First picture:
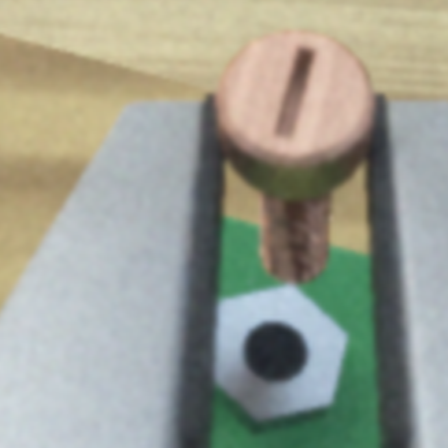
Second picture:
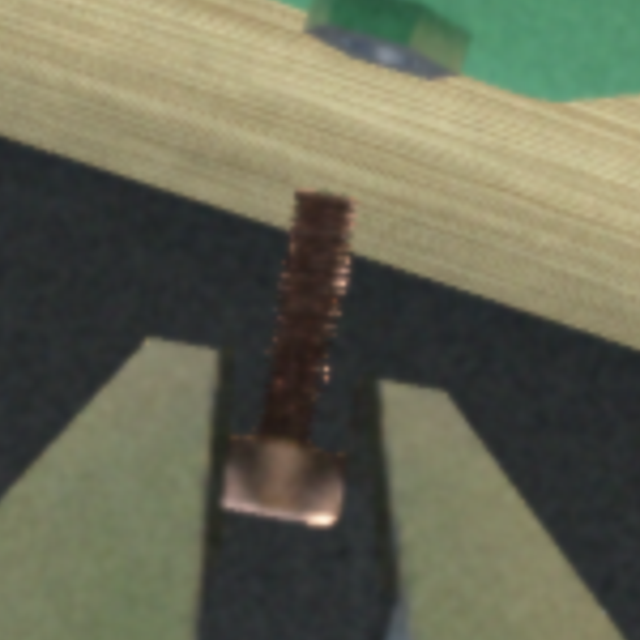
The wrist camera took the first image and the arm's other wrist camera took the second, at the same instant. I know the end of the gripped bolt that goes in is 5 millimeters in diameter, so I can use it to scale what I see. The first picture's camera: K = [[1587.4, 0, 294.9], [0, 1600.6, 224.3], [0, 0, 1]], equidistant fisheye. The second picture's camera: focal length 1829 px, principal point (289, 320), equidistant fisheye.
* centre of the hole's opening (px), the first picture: (275, 351)
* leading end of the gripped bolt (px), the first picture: (295, 255)
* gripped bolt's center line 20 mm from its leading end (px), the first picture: (295, 118)
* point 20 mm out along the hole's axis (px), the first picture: (313, 233)
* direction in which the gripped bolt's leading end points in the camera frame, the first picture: [0.00, 0.44, 0.90]
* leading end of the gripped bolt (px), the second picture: (327, 194)
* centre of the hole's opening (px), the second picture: (379, 53)
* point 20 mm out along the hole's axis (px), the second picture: (291, 320)
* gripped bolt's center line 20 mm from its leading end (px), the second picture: (278, 469)
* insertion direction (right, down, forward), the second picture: [0.31, -0.95, 0.03]
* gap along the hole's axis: 10.5 mm
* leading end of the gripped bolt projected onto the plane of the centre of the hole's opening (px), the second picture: (373, 58)
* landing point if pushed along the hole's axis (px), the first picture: (277, 315)

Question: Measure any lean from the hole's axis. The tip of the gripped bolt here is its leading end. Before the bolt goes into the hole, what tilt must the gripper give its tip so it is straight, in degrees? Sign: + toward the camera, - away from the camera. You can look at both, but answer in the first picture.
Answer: +4°

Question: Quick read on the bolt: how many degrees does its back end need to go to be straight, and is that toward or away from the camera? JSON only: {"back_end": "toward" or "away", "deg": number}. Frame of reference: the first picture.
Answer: {"back_end": "away", "deg": 4}

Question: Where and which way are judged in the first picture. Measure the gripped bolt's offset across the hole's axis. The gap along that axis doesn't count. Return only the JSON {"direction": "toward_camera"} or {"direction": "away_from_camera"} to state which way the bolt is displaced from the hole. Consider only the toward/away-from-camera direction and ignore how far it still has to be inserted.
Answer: {"direction": "away_from_camera"}

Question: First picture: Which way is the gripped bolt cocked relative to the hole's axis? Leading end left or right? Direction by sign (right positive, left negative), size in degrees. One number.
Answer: 7

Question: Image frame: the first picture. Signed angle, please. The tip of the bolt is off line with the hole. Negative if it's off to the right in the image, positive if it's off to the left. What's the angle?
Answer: -7°

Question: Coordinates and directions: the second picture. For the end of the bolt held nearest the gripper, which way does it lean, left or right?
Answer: right

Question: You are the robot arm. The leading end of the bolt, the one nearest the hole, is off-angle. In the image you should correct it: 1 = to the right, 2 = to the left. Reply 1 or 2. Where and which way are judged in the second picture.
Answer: 1
